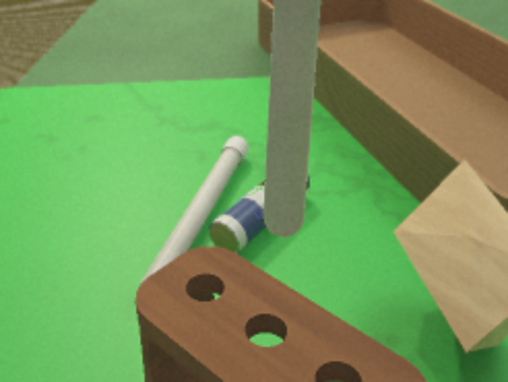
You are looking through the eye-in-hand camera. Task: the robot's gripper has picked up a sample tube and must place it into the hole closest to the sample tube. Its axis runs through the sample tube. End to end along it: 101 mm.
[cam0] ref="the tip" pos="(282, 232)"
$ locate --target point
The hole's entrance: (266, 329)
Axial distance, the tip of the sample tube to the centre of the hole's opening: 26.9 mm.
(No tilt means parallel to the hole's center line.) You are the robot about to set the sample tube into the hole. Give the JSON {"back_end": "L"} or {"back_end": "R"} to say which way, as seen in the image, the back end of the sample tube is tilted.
{"back_end": "R"}
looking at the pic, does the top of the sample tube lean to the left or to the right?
right
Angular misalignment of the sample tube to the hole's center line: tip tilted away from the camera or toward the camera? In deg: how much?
toward, 1°
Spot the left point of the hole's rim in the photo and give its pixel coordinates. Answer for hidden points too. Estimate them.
(244, 328)
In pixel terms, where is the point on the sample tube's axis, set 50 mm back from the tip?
(296, 7)
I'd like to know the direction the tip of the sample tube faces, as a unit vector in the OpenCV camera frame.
[0.00, 0.93, 0.37]
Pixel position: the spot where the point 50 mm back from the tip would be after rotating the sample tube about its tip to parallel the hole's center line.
(283, 8)
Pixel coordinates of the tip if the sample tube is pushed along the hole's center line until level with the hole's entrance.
(282, 329)
